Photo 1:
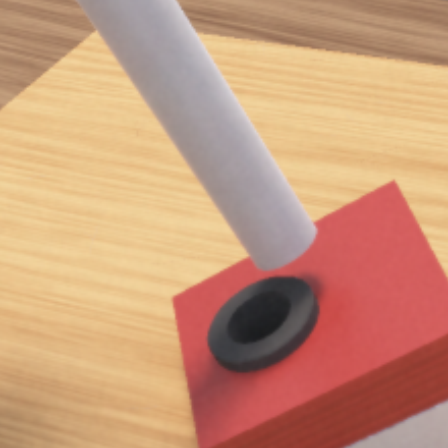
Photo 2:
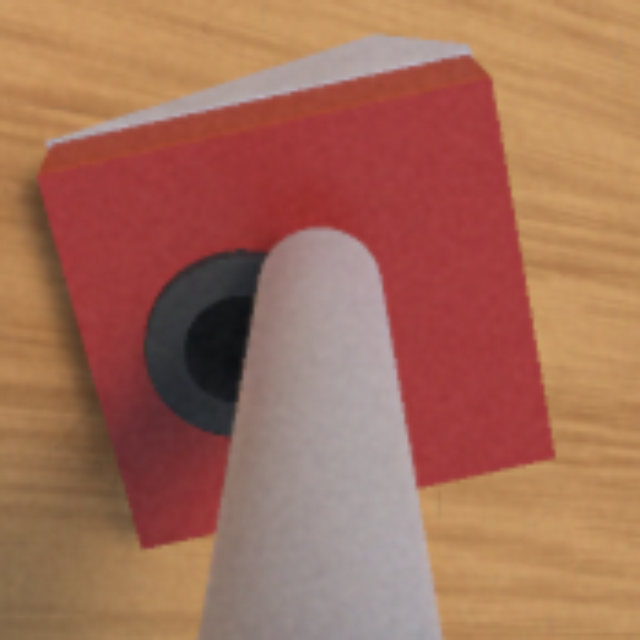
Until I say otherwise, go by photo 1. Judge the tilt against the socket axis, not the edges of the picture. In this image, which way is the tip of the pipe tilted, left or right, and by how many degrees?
Right, 2 degrees
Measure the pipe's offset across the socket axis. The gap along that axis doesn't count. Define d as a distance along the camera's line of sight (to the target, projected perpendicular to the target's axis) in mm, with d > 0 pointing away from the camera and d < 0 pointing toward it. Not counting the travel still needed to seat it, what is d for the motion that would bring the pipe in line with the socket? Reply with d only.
-8
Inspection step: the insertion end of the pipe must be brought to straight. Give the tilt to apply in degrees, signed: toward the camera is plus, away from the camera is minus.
-7°
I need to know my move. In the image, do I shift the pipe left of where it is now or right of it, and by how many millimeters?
Left of it, 14 mm
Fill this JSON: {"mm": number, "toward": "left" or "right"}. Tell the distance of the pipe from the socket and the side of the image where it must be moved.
{"mm": 14, "toward": "left"}
